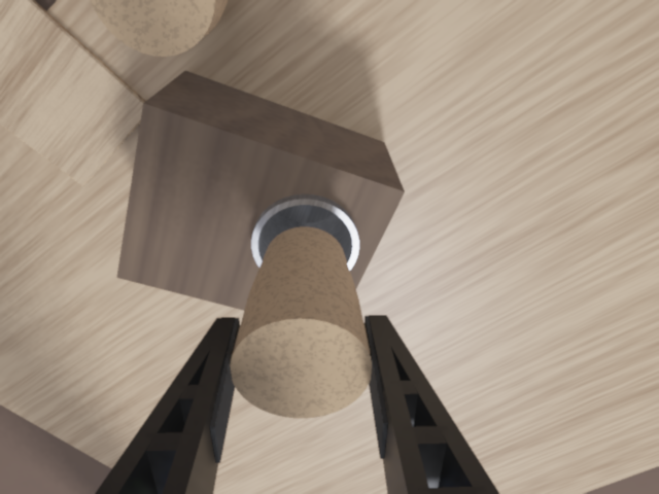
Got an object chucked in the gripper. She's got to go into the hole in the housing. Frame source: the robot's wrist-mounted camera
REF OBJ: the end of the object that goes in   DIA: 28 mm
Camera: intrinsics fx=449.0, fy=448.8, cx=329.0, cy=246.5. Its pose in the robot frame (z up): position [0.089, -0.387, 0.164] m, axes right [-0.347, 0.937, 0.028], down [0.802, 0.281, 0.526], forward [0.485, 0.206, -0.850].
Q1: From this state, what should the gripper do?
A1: It's lined up and straight, so guide it straight in.
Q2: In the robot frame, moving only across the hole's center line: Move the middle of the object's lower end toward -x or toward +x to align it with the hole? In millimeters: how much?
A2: 0.0 mm
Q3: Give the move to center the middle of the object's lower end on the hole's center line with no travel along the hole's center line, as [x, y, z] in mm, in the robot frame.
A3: [0.0, 0.0, 0.0]
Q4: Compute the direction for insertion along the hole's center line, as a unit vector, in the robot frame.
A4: [0.00, 0.00, -1.00]
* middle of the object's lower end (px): [305, 261]
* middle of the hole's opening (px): [305, 247]
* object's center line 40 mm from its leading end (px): [301, 366]
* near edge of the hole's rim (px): [306, 204]
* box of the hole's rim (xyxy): [258, 204, 352, 285]
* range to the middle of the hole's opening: 13.7 cm
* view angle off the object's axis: 34 degrees
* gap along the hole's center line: 7.8 mm
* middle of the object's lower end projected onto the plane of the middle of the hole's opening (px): [305, 247]
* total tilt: 0 degrees
